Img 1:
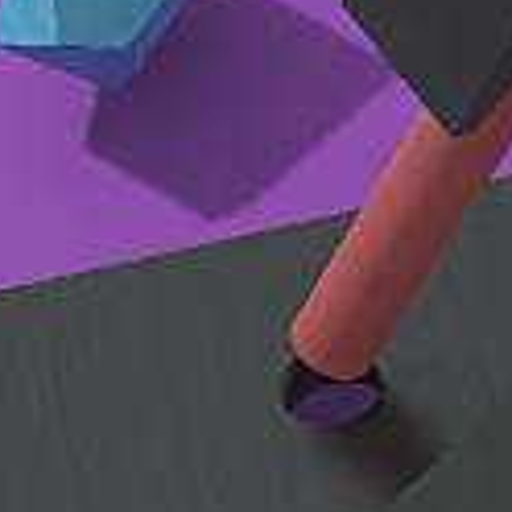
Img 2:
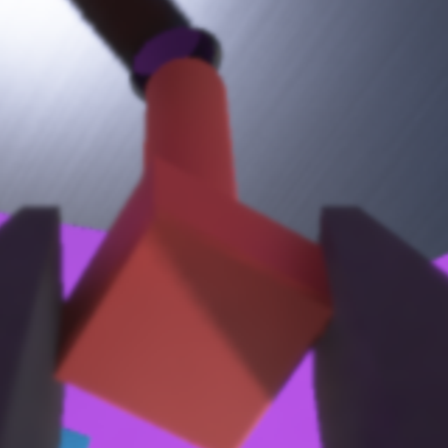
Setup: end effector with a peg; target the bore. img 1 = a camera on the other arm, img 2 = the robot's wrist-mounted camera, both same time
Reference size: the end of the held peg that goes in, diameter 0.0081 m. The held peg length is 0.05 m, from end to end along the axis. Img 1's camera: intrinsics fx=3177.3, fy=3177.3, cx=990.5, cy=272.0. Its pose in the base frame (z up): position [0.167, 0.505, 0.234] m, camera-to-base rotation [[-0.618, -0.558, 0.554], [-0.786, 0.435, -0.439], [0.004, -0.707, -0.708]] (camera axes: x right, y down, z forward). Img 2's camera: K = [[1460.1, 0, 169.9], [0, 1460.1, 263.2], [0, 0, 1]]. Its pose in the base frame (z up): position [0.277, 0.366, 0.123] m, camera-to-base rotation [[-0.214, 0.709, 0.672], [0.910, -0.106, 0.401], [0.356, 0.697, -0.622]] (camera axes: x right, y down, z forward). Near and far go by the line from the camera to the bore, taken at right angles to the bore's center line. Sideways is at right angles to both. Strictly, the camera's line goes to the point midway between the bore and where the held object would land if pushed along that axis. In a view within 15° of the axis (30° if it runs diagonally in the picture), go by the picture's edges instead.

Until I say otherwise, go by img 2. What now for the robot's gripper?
Swing the peg's back end 9 deg right and 29 deg to the far side, pivoting on its tip. Shift the peg 0.6 mm right. Then guide it straight in.
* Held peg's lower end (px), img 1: [333, 344]
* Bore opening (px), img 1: [333, 383]
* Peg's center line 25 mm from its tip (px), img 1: [442, 168]
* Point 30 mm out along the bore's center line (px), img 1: [283, 146]
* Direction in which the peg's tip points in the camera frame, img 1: [-0.50, 0.63, 0.60]
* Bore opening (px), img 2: [176, 67]
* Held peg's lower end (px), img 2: [186, 97]
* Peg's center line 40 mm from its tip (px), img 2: [191, 278]
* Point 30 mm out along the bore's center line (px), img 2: [297, 274]
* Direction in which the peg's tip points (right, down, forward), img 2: [0.00, -0.44, 0.90]
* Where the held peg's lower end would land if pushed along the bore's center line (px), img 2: [169, 67]
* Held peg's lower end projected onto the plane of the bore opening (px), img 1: [340, 379]

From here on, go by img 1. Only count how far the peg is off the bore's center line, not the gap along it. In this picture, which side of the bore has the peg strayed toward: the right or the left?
It has strayed toward the right.
